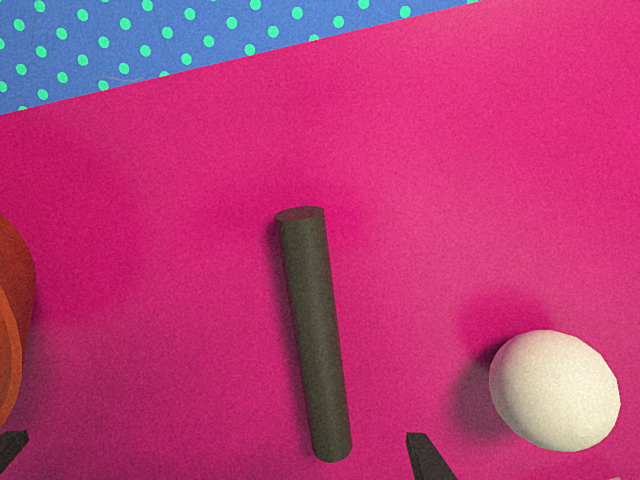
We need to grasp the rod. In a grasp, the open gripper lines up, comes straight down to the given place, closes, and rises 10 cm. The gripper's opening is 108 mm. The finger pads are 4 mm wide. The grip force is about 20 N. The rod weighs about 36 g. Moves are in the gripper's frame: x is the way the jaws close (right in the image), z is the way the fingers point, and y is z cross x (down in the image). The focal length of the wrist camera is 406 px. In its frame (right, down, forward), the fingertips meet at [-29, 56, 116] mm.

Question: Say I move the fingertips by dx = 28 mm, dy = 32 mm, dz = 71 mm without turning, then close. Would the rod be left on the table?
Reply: No
